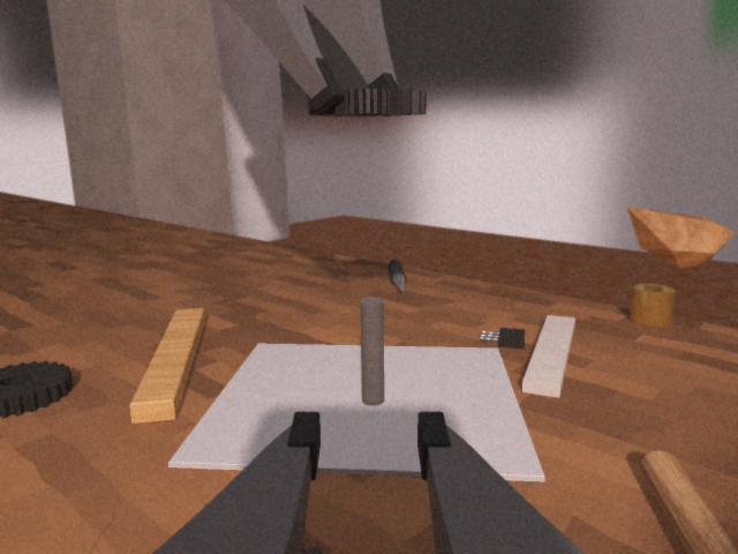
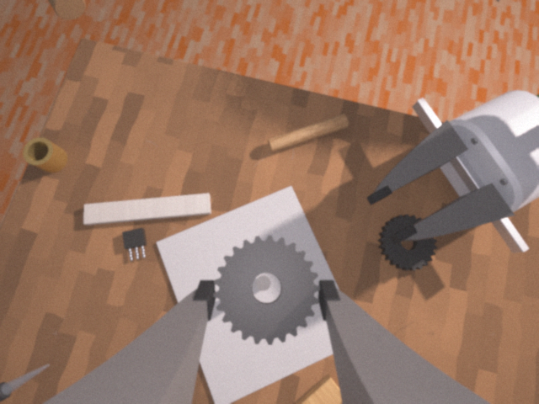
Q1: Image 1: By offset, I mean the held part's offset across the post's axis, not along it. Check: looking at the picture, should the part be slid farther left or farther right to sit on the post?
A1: Farther right

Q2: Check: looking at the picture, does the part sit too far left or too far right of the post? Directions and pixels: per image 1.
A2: Too far left
